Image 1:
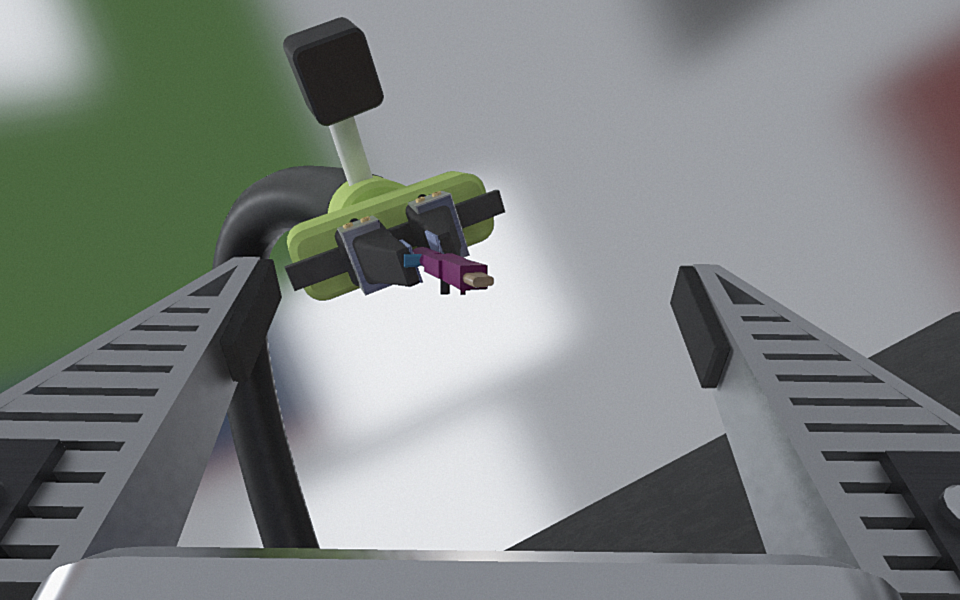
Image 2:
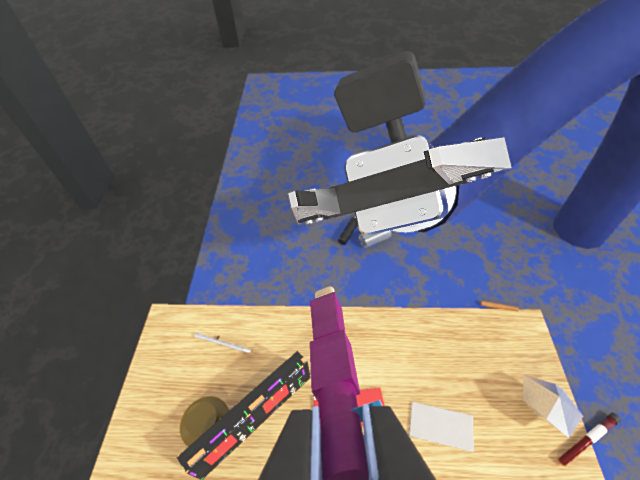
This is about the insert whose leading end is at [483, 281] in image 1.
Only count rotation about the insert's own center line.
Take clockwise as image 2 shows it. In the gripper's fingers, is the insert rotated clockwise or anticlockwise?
Anticlockwise

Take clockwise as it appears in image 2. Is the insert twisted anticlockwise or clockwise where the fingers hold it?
Anticlockwise

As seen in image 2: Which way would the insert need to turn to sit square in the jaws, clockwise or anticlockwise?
Clockwise

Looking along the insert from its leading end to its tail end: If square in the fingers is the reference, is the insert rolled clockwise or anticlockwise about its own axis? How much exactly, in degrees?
19° clockwise

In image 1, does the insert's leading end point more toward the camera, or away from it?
Toward
